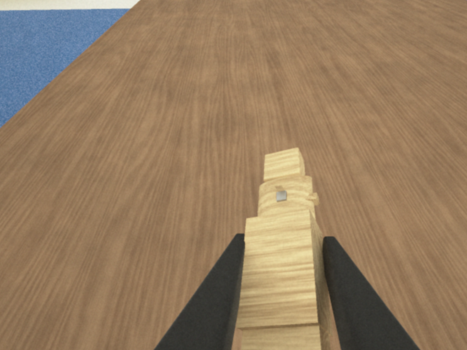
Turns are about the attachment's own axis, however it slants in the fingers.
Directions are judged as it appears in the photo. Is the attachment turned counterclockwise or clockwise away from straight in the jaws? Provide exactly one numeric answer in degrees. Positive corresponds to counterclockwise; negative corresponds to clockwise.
20

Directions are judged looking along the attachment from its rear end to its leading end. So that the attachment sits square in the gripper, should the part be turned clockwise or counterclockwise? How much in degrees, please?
clockwise, 20°

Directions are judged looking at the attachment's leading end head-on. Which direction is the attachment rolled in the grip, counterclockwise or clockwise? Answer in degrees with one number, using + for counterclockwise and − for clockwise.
-20

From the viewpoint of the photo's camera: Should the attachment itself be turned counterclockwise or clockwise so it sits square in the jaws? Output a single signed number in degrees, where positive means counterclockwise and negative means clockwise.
-20
